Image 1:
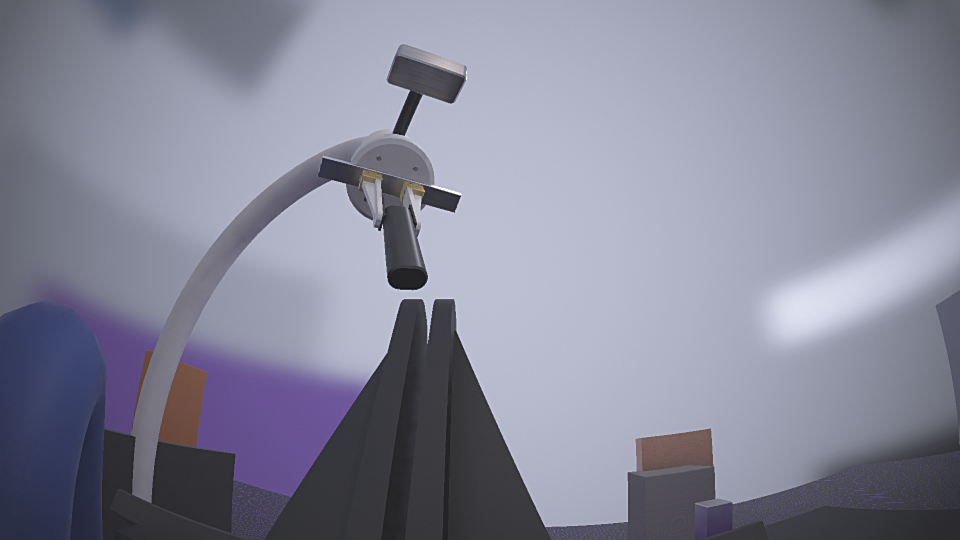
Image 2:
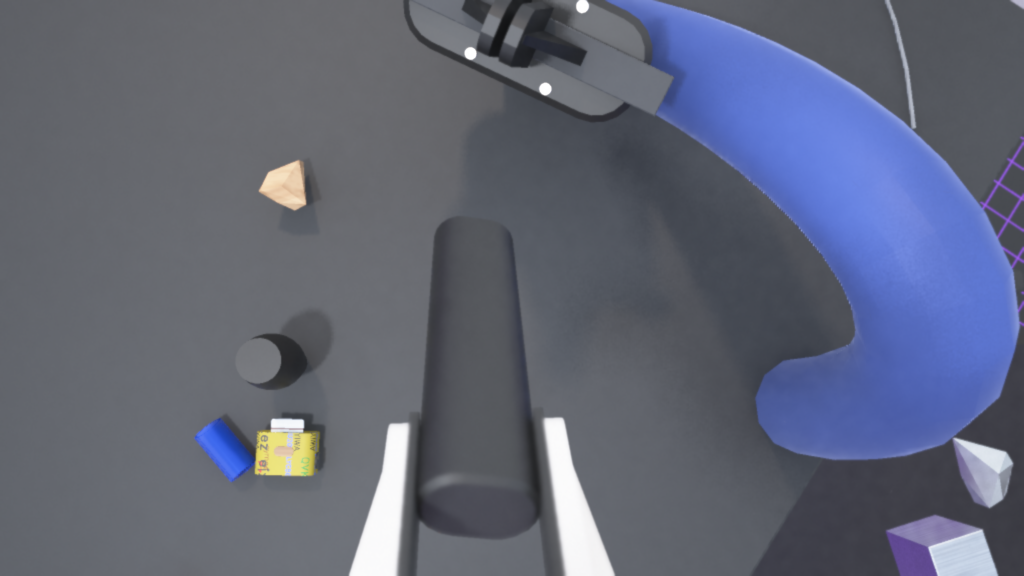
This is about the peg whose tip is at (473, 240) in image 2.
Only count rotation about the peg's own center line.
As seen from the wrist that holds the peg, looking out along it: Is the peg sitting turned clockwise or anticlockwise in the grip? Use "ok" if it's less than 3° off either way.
Clockwise

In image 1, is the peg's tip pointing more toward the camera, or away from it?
Toward

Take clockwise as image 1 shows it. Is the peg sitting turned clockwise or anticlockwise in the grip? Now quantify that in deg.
11° anticlockwise
